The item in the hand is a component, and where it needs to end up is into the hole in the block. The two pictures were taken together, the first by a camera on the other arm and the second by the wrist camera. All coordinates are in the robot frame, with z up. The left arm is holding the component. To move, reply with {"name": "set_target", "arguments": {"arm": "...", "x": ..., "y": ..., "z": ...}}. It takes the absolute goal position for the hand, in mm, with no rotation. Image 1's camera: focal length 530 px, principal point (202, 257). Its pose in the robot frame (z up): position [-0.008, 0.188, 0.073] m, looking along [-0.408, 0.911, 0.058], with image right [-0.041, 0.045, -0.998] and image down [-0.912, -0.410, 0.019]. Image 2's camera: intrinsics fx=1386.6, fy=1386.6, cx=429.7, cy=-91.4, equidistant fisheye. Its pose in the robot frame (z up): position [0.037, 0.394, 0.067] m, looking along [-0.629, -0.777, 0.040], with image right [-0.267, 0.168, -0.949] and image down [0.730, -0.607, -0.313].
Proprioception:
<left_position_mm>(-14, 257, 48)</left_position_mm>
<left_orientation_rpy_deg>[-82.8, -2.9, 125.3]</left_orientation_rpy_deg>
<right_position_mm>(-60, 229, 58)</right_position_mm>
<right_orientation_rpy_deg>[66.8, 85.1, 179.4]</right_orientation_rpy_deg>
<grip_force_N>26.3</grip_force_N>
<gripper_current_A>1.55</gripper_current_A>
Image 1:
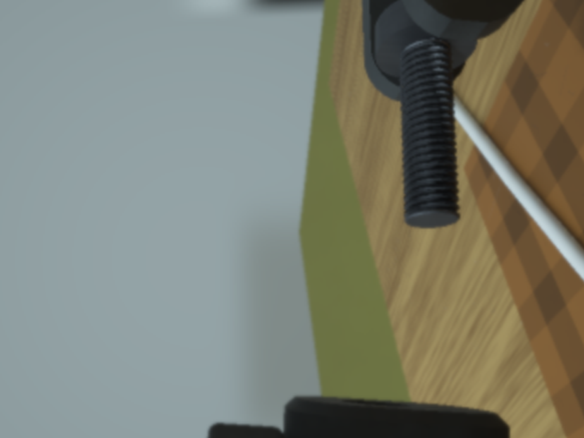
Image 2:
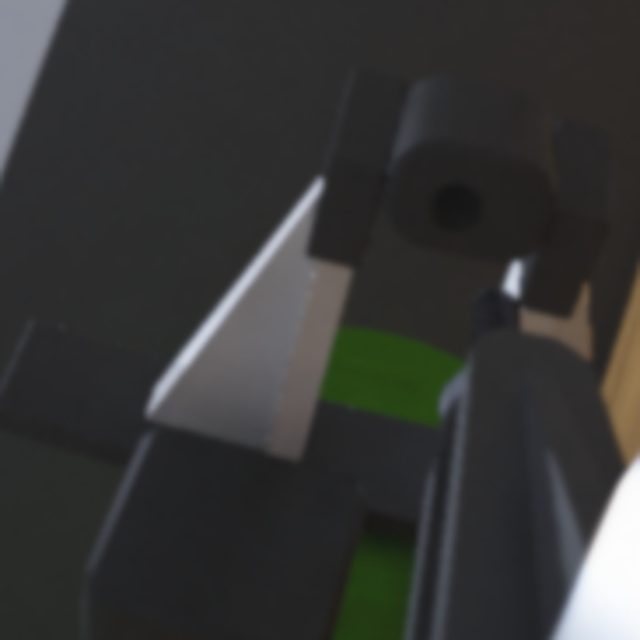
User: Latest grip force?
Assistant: 26.3 N
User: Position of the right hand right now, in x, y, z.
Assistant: (-60, 229, 58)
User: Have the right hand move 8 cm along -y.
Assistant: {"name": "set_target", "arguments": {"arm": "right", "x": -60, "y": 149, "z": 58}}
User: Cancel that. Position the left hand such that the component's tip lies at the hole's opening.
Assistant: {"name": "set_target", "arguments": {"arm": "left", "x": -31, "y": 246, "z": 55}}
